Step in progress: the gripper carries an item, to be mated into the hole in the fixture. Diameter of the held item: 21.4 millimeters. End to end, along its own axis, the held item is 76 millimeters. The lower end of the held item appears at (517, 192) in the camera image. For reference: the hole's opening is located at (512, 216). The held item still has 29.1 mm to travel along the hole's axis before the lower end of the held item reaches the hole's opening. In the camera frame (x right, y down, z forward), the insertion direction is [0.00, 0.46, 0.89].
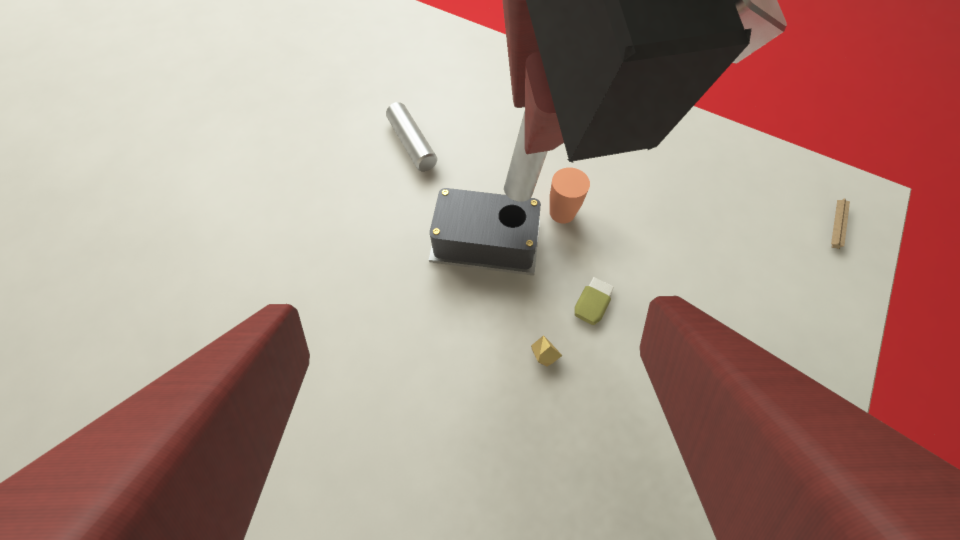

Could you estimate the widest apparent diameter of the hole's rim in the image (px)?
28 px
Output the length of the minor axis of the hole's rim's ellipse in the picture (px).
23 px
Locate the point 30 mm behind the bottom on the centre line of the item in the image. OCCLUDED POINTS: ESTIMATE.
(527, 160)
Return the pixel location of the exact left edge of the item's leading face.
(505, 190)
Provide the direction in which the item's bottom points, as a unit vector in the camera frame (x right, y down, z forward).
[-0.15, 0.57, 0.81]
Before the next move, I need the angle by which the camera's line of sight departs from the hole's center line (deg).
35°
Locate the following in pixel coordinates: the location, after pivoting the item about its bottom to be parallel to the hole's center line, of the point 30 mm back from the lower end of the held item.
(521, 164)
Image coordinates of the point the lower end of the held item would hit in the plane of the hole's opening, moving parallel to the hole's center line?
(514, 215)
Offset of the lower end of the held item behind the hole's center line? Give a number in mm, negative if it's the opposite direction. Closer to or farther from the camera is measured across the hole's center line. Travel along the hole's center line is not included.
0.7
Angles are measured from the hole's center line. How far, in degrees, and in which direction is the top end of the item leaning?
8° to the right
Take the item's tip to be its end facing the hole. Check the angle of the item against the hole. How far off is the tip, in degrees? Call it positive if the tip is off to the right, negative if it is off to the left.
-8°
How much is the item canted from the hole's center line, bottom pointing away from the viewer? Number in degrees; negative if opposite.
-9
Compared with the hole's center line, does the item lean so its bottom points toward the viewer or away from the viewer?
toward
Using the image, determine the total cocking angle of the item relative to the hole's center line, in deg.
12°
